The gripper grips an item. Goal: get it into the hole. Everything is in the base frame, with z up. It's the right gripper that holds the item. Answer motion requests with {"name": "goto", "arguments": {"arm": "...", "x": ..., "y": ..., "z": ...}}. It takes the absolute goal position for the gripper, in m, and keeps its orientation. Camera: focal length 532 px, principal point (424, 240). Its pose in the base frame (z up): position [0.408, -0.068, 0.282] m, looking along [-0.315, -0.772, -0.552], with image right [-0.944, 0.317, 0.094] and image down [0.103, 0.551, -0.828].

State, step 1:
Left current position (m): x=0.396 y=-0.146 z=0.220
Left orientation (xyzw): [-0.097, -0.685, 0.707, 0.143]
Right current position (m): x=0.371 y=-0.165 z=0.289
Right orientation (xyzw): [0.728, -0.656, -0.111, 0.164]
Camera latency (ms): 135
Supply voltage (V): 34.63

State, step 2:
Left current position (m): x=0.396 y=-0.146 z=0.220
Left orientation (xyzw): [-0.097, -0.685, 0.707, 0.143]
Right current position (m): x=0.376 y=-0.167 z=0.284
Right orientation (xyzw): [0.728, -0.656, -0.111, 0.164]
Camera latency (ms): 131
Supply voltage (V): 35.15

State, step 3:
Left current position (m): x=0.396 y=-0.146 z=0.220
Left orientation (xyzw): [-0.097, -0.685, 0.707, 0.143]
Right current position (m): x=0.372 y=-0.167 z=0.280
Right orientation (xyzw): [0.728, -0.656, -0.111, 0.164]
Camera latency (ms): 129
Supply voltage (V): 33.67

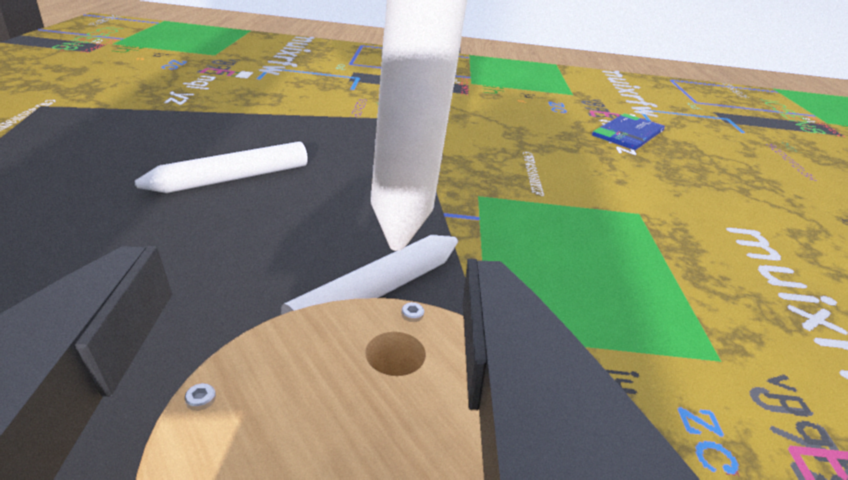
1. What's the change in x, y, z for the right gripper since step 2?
x=-0.004 y=0.000 z=-0.004
